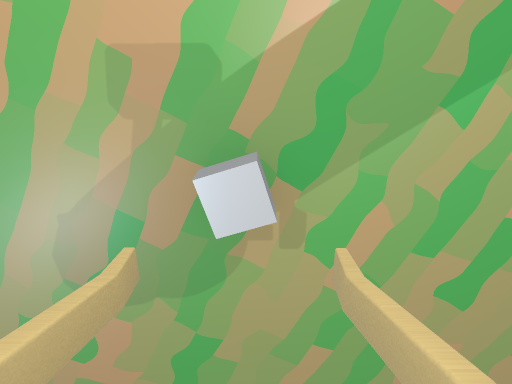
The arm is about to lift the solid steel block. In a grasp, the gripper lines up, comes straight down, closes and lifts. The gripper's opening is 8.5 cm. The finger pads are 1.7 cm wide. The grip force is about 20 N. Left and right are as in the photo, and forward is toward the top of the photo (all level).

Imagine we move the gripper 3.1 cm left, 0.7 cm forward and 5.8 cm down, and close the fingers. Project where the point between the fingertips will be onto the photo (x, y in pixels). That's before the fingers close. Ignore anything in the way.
[188, 199]

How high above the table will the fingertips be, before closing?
1.4 cm

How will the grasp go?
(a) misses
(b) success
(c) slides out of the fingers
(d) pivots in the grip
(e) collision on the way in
e
